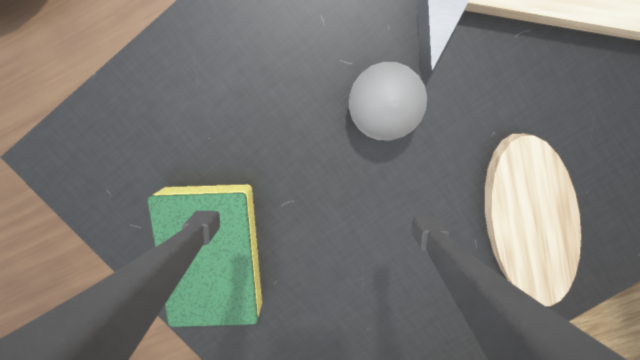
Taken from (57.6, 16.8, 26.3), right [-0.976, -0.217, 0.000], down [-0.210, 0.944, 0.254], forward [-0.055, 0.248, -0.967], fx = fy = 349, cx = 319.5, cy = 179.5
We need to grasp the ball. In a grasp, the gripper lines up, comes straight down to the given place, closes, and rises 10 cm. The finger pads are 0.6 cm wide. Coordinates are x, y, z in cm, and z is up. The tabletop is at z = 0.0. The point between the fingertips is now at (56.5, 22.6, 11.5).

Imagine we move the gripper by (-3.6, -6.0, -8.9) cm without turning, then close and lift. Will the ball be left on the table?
No

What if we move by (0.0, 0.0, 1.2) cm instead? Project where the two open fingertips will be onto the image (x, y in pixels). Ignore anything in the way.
(212, 230) and (418, 236)

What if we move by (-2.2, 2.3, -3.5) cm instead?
(268, 242) and (421, 247)

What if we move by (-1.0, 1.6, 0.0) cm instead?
(235, 254) and (422, 260)

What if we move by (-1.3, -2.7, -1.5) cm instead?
(264, 161) and (446, 167)

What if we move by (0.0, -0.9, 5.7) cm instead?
(170, 262) and (469, 270)

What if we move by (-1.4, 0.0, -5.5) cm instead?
(268, 191) and (411, 195)

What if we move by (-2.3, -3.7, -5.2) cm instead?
(293, 137) and (444, 141)
